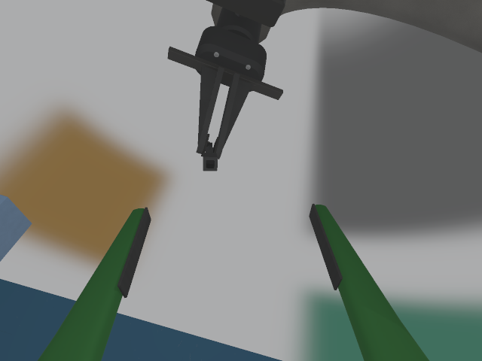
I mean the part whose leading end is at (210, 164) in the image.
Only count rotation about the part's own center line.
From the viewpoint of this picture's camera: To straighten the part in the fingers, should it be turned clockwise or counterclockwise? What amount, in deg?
Clockwise, 16°
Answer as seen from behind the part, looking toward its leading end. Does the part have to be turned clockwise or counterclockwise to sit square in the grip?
Counterclockwise
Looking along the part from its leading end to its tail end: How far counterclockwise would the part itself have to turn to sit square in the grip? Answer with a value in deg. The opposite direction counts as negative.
-16
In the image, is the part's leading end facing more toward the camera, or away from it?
Toward
